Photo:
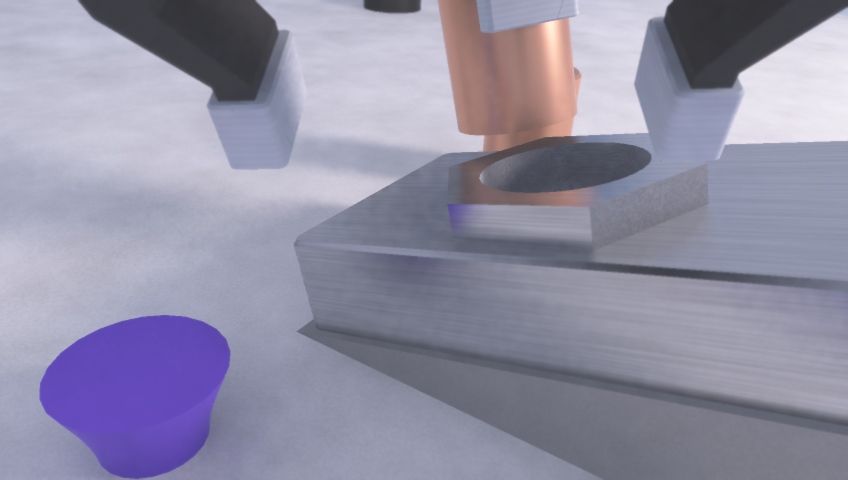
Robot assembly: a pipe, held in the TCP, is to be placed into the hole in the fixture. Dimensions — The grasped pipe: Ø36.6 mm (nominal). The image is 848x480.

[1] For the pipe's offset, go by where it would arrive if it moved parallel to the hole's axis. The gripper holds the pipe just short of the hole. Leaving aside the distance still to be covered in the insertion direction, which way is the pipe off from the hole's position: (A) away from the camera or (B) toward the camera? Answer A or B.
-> A
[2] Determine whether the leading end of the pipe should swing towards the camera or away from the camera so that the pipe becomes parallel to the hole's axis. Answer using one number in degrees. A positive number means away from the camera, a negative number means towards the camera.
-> 0
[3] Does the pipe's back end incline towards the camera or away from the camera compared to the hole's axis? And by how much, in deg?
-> 0 degrees
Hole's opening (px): (562, 165)
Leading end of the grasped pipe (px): (516, 119)
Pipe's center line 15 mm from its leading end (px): (510, 70)
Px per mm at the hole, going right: 4.2
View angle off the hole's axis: 74 degrees
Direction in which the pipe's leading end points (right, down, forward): [0.18, 0.92, 0.35]
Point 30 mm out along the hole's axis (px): (549, 38)
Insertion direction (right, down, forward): [0.18, 0.92, 0.35]
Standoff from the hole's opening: 4 mm
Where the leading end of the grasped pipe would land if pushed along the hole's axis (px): (518, 133)
